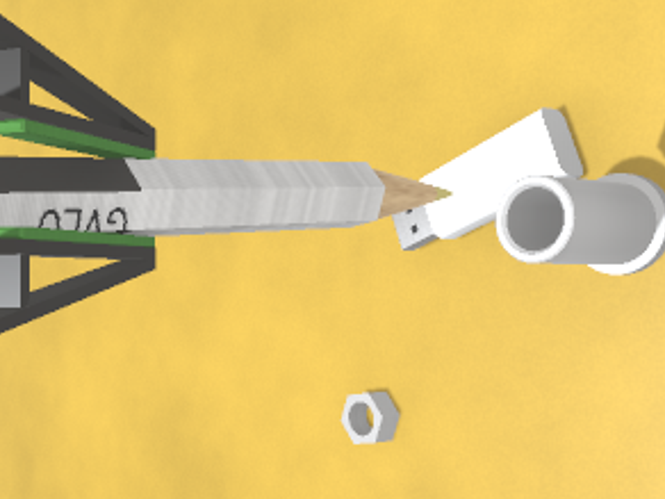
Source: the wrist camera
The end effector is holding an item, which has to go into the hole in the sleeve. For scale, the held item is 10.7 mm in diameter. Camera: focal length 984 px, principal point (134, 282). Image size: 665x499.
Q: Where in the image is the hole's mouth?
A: (532, 218)
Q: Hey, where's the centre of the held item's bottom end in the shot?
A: (450, 193)
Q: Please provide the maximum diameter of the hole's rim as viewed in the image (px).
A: 65 px
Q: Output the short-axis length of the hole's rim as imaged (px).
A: 57 px
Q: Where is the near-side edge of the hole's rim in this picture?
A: (561, 221)
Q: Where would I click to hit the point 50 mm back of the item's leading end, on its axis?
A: (236, 196)
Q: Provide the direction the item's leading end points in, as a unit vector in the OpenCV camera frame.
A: [0.80, -0.06, 0.60]
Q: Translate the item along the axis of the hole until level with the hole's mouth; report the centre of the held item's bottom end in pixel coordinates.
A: (549, 201)
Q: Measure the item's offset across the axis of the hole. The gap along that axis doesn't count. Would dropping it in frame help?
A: Yes
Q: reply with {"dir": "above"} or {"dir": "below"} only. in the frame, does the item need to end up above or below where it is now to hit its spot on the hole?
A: {"dir": "below"}
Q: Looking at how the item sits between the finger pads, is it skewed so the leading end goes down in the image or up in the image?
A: Up
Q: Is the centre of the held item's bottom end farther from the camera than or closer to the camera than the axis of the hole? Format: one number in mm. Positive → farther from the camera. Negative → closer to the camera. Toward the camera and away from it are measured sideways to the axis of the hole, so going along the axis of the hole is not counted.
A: -3
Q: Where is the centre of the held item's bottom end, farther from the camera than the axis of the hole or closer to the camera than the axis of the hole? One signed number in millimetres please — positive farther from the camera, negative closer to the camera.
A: -3
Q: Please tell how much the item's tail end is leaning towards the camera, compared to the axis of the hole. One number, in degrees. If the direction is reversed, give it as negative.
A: +4
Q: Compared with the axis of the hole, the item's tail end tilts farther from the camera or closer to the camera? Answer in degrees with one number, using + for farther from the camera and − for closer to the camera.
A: -4
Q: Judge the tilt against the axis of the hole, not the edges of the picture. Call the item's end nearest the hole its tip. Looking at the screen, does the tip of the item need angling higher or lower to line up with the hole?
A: Lower
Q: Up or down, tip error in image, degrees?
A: Up 3°
